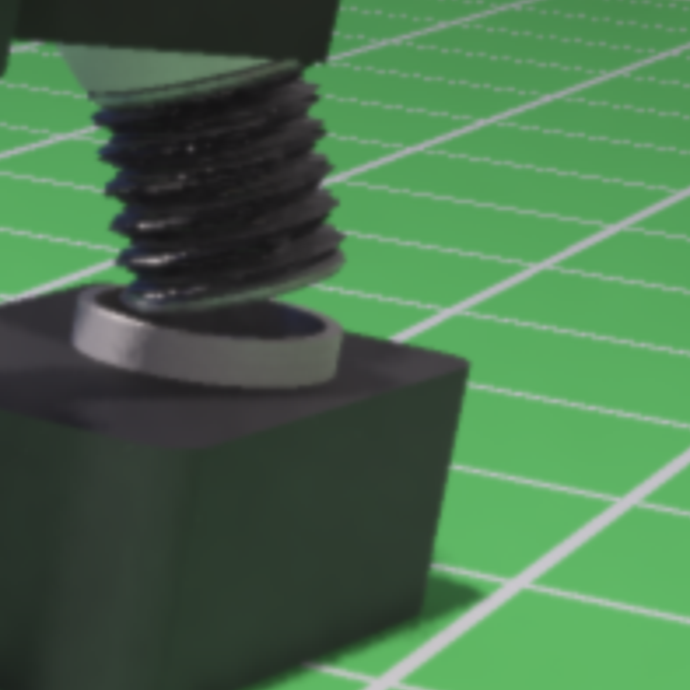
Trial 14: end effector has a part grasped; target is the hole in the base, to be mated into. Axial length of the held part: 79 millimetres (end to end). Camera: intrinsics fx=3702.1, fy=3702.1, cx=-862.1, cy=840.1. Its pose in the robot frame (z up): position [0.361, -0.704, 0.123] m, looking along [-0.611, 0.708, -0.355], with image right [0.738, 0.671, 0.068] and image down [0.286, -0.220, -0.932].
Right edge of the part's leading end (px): (340, 267)
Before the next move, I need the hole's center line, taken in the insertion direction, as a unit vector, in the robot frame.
[0.00, 0.00, -1.00]
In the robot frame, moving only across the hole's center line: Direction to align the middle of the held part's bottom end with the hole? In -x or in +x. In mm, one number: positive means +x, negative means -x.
-3.3
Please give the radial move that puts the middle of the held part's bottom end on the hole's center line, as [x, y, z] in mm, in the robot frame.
[-3.3, 1.7, 0.0]
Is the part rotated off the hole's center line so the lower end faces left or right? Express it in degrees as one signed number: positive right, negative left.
+18
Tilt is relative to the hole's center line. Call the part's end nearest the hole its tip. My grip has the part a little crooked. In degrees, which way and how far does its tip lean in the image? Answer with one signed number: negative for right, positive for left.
-18°
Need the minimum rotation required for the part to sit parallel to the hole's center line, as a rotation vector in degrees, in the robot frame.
[-8, 16, 0]
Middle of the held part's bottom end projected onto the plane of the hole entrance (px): (228, 319)
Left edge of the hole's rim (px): (93, 297)
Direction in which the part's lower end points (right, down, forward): [0.24, 0.94, 0.26]
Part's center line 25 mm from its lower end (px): (199, 72)
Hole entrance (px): (209, 311)
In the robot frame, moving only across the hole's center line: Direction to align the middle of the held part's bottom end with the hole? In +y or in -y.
+y
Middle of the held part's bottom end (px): (234, 286)
